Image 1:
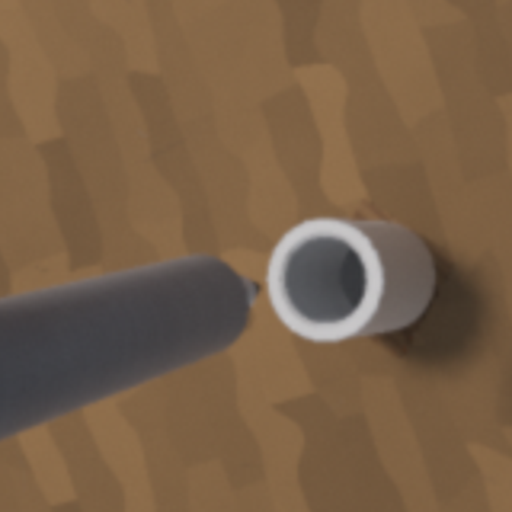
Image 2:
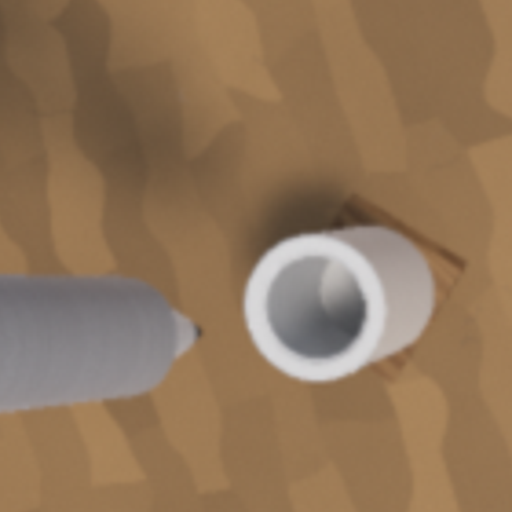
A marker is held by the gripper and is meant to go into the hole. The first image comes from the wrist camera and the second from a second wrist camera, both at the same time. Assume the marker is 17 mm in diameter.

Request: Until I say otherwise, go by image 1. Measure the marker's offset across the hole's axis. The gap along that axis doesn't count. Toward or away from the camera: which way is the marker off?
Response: Toward the camera

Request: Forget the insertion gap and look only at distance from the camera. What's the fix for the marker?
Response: Move it away from the camera.

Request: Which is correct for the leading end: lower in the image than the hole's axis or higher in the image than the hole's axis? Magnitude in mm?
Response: Lower, 1 mm

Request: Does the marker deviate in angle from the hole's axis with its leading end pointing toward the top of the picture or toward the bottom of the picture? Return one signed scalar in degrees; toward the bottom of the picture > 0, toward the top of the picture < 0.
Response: -4

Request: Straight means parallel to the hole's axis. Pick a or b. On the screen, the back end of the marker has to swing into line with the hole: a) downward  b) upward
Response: b

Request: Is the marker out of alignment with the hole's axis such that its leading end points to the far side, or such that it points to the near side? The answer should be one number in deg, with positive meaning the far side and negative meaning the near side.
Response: 2

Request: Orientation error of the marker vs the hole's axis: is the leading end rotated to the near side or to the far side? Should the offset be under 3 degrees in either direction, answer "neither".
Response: neither
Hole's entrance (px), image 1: [324, 280]
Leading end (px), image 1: [256, 287]
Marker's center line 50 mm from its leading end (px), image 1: [148, 321]
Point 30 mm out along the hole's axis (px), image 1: [272, 283]
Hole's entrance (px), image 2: [313, 307]
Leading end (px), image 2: [197, 332]
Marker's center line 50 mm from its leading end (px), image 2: [53, 340]
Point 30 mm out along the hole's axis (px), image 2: [263, 323]
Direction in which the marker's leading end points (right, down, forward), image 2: [0.45, 0.09, 0.89]
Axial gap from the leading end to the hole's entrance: 50 mm
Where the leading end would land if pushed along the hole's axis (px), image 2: [289, 306]
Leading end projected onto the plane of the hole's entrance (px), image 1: [344, 281]

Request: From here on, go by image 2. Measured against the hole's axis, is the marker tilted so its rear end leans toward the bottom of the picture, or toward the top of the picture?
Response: Up

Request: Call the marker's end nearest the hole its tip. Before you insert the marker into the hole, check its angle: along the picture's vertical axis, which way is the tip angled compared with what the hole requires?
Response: Down
